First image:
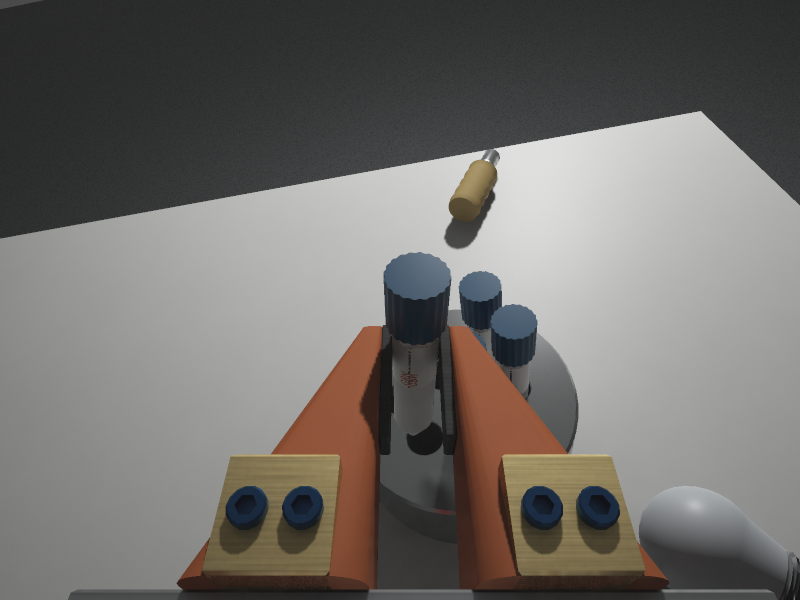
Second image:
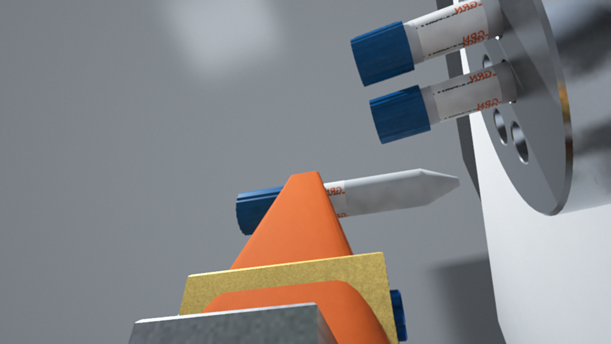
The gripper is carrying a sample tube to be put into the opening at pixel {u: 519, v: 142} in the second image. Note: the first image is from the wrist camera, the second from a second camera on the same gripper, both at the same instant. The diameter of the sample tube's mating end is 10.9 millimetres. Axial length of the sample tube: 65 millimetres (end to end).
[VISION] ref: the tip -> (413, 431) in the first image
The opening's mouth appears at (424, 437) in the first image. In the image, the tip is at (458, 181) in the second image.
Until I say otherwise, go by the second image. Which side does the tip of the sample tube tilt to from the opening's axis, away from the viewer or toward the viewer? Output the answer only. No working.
Away

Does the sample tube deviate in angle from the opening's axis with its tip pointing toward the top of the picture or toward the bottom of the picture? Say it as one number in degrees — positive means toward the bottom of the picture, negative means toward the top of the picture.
6

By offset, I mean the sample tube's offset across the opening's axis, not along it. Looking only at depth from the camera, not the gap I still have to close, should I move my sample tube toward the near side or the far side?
Toward the far side.

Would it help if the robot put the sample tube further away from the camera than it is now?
Yes
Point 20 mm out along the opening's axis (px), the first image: (416, 407)
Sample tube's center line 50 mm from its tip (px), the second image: (290, 207)
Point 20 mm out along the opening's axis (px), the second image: (446, 161)
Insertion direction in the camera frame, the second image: [0.92, -0.26, -0.28]
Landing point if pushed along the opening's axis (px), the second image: (529, 164)
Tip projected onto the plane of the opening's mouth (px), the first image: (421, 458)
